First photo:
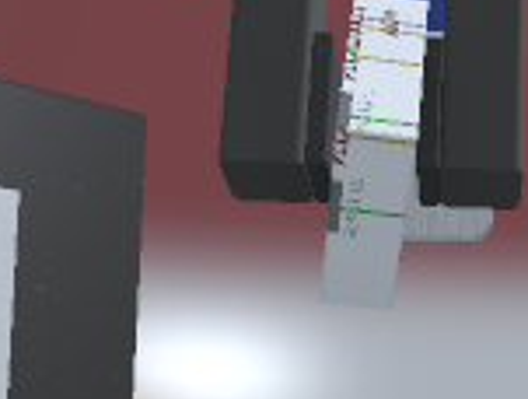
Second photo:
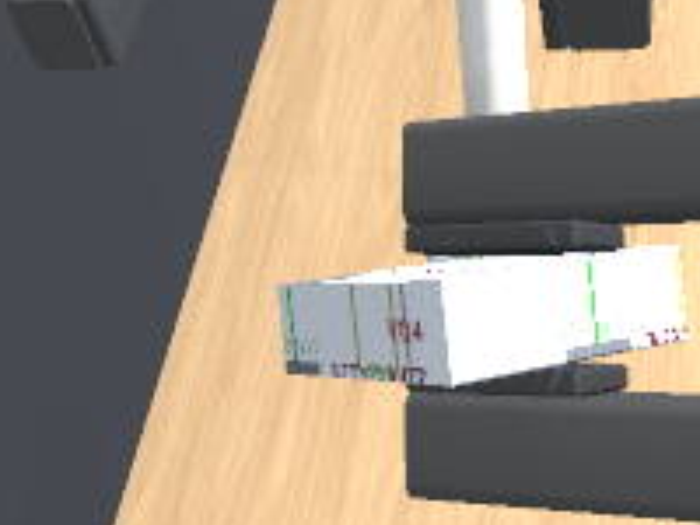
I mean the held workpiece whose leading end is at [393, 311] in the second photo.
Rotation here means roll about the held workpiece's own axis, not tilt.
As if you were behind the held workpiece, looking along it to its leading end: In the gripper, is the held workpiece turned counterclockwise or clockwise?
counterclockwise
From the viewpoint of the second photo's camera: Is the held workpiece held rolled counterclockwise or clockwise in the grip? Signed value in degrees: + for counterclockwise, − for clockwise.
+7.1
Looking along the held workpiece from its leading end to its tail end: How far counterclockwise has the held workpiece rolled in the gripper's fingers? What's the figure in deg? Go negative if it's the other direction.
-7.1
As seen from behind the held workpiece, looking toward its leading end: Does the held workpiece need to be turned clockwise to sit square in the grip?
yes
